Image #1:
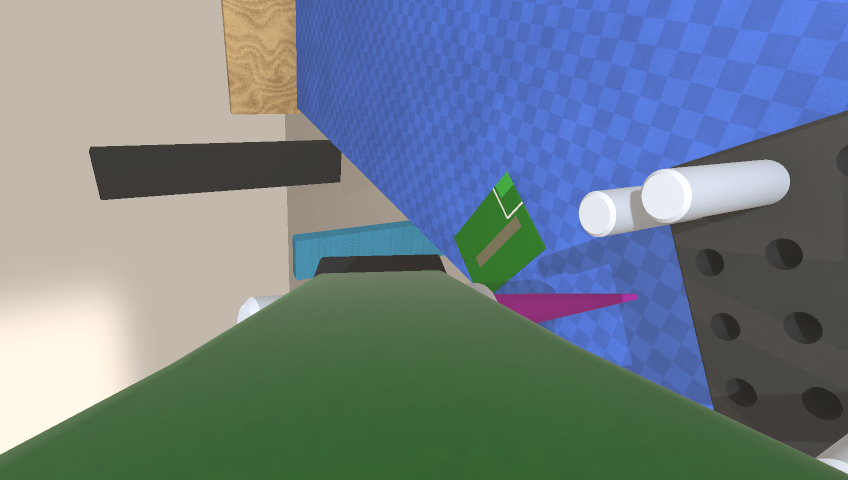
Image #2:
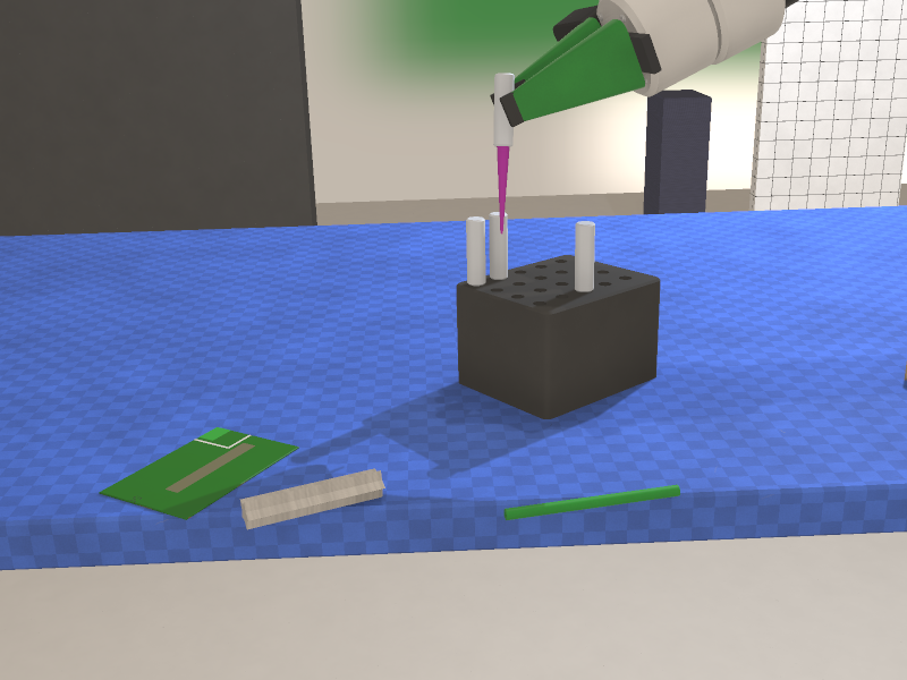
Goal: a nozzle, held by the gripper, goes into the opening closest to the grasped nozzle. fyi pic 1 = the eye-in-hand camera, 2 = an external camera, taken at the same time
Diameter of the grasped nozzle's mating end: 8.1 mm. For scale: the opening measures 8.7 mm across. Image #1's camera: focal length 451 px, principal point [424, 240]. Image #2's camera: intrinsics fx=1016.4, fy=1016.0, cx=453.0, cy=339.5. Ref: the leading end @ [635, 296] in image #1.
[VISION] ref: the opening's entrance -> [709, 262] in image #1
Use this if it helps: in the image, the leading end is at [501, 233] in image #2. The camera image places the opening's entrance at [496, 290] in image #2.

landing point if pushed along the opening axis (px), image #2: [502, 290]
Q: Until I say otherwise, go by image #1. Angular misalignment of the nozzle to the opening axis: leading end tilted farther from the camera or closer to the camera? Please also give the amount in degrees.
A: 9° farther
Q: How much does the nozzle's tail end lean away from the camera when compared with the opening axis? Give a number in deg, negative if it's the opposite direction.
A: -9
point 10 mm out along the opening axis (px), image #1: [689, 267]
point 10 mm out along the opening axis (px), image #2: [496, 275]
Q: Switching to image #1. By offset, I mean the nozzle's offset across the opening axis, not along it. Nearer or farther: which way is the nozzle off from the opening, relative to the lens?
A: Nearer
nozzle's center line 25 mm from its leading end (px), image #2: [502, 194]
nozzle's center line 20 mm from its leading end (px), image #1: [589, 301]
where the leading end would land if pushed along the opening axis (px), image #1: [717, 273]
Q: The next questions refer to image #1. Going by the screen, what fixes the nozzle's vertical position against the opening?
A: Bring it higher
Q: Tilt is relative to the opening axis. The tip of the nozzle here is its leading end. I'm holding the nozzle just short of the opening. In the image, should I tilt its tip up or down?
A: Up
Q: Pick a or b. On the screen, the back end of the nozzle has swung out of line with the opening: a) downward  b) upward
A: b
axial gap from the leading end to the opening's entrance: 38.1 mm
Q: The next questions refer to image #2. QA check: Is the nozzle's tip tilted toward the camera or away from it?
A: The tip is tilted 11° toward the camera.
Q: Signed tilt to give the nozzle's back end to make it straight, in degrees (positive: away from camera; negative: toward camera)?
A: -11°
